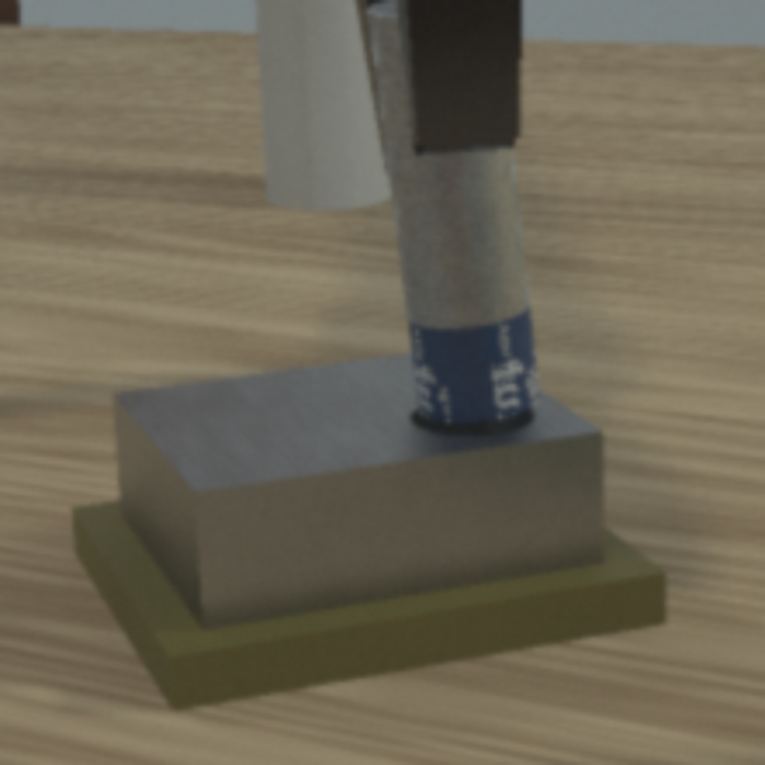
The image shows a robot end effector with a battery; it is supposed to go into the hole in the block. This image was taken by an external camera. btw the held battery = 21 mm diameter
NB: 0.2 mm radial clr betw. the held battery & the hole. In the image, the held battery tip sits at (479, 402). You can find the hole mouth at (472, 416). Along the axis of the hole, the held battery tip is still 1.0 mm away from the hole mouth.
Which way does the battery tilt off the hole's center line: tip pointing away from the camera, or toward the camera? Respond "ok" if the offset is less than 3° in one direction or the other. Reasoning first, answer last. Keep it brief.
If it were straight, the battery would be seen about 72° from end-on
It's seen about 71° from end-on
Its tail end leans 72 - 71 = 1° toward the camera, so its tip points away from the camera
=> ok

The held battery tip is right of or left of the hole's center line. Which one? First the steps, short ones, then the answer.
Tip at (479, 402), hole at (472, 416)
Gap along the axis ≈ 1.0 mm
Pushed straight in, it lands at (479, 408)
Its miss has a component of 7.5 px right
Scale that way ≈ 5.88 px/mm
Offset = 7.5 / 5.88 = 1.3 mm
=> right

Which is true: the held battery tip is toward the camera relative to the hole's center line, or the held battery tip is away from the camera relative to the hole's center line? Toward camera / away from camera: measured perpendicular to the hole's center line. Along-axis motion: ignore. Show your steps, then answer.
Tip at (479, 402), hole at (472, 416)
Gap along the axis ≈ 1.0 mm
Pushed straight in, it lands at (479, 408)
Its miss has a component of 7.8 px away from the camera
Scale that way ≈ 1.83 px/mm
Offset = 7.8 / 1.83 = 4.3 mm
=> away

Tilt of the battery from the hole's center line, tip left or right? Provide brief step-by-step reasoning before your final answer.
Tip at (479, 402)
30 mm back along its center line: (459, 235)
If it were straight, that would be at (475, 232)
The difference has a component of 16.0 px left
At about 5.97 px/mm, that's 16.0 / 5.97 = 2.7 mm
Its tail end leans asin(2.7 / 30) = 5° that way, so its tip points right
=> right
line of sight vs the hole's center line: 72°
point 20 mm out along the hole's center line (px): (469, 302)
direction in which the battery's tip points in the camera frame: [0.14, 0.96, 0.25]
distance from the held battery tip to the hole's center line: 4.4 mm
